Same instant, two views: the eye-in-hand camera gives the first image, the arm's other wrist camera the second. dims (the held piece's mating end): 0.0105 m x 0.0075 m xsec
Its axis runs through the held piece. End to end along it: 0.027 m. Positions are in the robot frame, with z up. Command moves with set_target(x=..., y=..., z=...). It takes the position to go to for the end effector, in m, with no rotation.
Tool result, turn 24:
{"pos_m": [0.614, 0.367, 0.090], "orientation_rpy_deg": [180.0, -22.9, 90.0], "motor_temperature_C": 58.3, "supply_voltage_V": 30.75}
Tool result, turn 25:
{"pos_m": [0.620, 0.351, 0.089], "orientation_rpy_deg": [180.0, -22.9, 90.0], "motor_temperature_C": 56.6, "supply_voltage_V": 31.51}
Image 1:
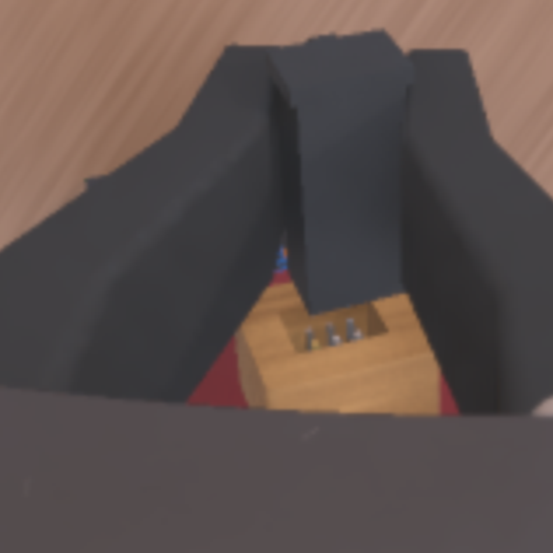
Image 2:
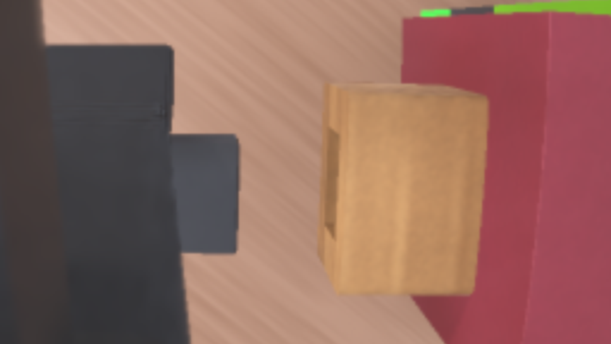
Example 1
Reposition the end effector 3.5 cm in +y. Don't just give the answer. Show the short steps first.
Now at [0.620, 0.351, 0.089]
Move by [0.000, 0.035, 0.000]
x: 0.620 + 0.000 = 0.620
y: 0.351 + 0.035 = 0.386
z: 0.089 + 0.000 = 0.089
Answer: set_target(x=0.620, y=0.386, z=0.089)
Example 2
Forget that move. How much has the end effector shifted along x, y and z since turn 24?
[0.006, -0.016, -0.001]
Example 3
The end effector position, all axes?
[0.620, 0.351, 0.089]
